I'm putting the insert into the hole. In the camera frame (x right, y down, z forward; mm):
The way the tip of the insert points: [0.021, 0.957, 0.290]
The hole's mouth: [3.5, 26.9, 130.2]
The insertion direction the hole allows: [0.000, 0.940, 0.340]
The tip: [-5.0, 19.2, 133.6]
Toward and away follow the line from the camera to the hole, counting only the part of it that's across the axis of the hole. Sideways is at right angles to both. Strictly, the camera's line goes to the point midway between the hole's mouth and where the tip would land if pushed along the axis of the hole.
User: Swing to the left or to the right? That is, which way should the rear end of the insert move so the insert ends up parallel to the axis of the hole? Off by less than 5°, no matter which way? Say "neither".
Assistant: neither
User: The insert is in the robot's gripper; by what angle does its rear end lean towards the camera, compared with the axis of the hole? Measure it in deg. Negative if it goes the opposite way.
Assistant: -3
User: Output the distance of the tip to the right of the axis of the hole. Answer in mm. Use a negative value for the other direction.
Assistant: -8.4
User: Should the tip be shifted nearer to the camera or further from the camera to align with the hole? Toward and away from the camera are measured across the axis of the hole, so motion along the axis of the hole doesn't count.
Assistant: nearer
